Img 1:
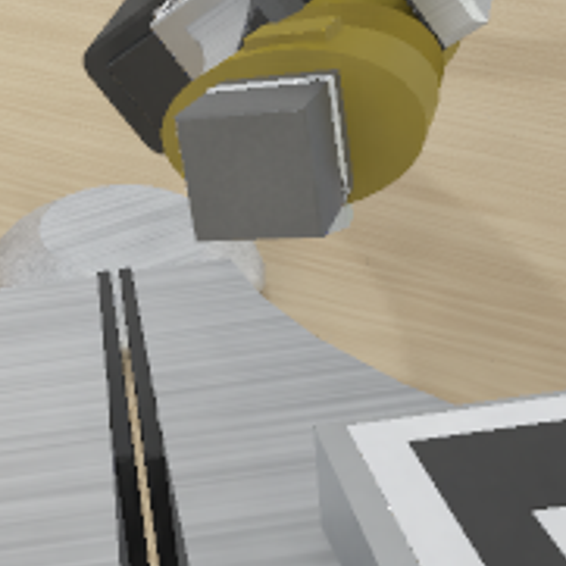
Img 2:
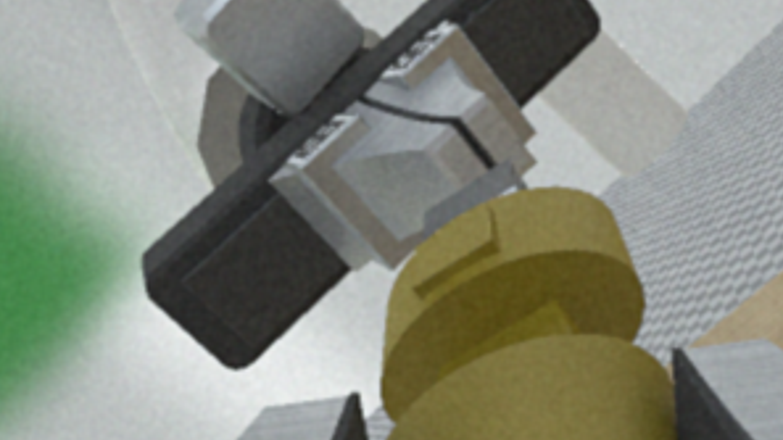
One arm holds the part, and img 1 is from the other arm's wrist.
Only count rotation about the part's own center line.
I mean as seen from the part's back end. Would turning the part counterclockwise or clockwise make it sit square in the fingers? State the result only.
Clockwise
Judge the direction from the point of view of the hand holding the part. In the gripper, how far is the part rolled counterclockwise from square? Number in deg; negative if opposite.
26
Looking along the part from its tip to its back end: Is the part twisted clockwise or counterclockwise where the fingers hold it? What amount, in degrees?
26 deg clockwise
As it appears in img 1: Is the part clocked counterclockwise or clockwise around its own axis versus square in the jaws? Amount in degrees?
26 deg clockwise
